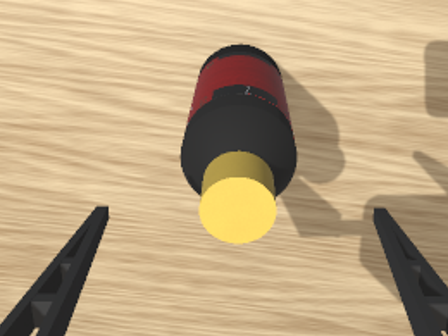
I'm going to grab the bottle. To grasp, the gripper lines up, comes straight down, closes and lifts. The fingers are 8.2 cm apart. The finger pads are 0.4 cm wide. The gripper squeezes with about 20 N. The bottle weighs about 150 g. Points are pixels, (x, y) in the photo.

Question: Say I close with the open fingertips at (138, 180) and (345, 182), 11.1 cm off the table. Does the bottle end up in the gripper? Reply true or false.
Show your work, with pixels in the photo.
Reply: Way in: clear.
The fingers overlap it by 2.0 cm from their tips.
Width at the pads: 2.7 cm
Once gripped, the pads press on it head-on.
Weight: about 150 g
Center of mass: (239, 124), 0.0 cm horizontally from the middle of where it's gripped
The pads can hold that.
Answer: true
